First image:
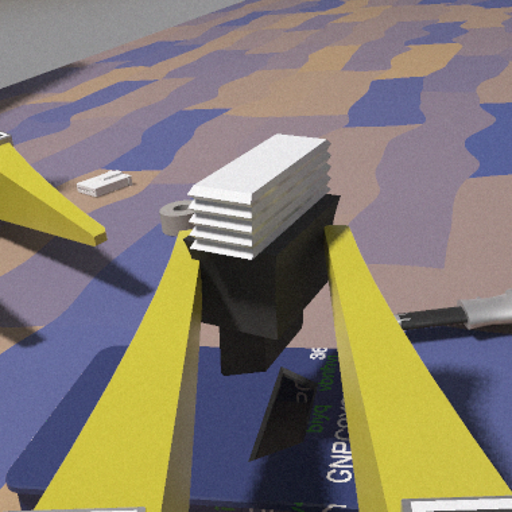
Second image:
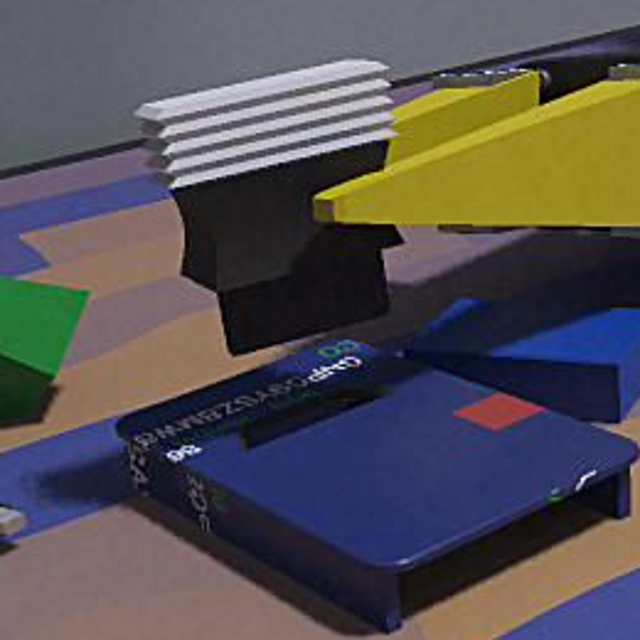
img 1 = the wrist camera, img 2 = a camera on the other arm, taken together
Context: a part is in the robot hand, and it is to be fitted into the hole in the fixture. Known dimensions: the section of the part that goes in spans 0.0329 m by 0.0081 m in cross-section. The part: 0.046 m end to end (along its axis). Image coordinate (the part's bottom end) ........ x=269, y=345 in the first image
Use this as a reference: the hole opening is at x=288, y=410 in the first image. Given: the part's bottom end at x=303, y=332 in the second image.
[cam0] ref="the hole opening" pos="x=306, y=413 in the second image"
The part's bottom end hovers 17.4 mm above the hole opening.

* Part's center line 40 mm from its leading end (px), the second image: x=265, y=116
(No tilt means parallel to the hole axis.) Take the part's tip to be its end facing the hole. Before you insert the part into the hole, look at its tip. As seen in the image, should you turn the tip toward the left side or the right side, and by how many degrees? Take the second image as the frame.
The left side, 3 degrees
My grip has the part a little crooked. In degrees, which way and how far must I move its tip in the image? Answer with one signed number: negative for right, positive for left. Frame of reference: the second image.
3°
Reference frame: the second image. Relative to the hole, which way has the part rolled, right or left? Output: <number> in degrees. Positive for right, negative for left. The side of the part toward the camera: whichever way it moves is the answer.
-13
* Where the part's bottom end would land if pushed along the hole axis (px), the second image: x=314, y=417
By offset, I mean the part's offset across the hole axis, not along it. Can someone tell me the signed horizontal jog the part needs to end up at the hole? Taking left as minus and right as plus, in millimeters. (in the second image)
-1.4 mm
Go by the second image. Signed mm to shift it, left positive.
1.4 mm
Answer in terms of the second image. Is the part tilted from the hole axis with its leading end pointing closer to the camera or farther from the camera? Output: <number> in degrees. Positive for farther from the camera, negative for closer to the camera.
-4
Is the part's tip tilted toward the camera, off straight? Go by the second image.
Yes.
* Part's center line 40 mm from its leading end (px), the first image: x=266, y=185
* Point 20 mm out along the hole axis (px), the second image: x=294, y=315
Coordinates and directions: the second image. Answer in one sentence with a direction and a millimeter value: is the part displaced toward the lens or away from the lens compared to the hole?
It is displaced 2.4 mm toward the lens.
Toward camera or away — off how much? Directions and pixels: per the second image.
2.4 mm toward the camera.
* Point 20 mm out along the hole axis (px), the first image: x=279, y=336
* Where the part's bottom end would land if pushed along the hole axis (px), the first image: x=277, y=409
